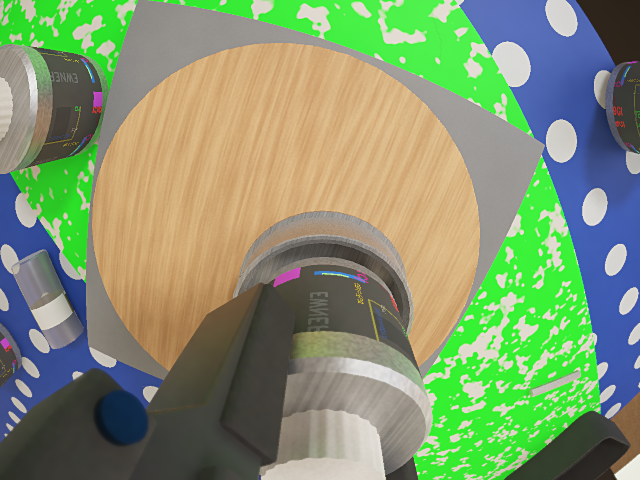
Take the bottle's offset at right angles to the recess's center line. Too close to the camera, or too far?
Too close.

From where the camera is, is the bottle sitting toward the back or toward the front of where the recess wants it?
front
